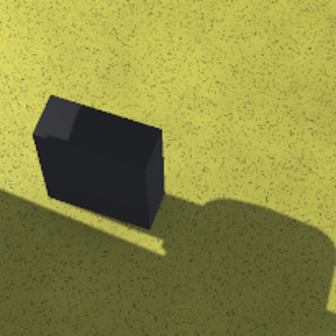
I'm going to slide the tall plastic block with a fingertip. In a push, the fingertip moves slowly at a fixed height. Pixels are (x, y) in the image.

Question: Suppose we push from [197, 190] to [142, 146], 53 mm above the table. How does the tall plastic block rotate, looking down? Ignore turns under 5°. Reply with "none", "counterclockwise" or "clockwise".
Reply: counterclockwise

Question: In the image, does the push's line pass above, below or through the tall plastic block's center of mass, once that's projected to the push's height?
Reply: Above it

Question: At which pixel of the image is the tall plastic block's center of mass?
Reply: [102, 164]

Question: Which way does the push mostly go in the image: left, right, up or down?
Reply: left
